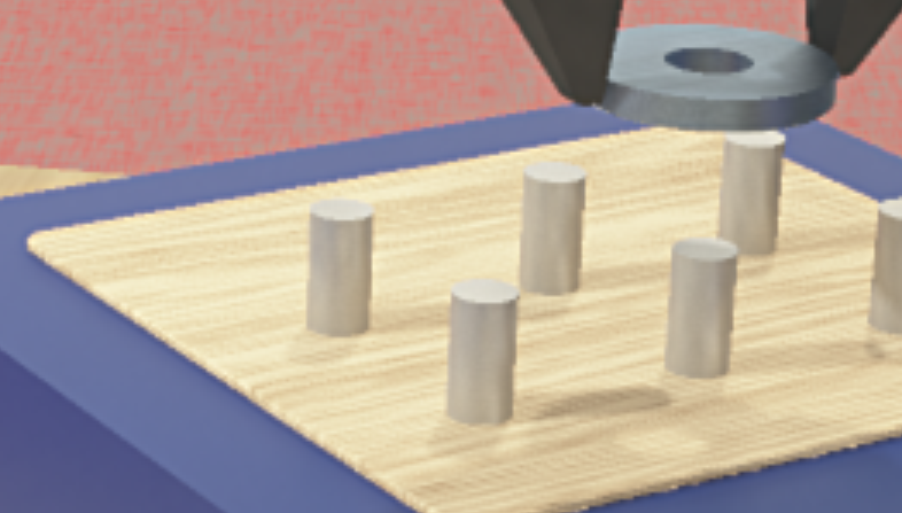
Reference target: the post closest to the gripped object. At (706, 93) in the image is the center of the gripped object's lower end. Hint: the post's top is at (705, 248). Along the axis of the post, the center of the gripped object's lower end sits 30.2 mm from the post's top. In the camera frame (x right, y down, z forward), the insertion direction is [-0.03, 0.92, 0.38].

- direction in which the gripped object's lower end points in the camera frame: [-0.03, 0.92, 0.38]
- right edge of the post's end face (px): (738, 250)
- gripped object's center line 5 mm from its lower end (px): (708, 67)
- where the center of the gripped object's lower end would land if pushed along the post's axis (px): (695, 247)
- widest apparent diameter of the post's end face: 66 px
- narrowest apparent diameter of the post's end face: 22 px
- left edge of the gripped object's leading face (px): (578, 85)
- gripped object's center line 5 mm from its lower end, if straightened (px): (708, 67)
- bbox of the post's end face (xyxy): [672, 237, 738, 260]
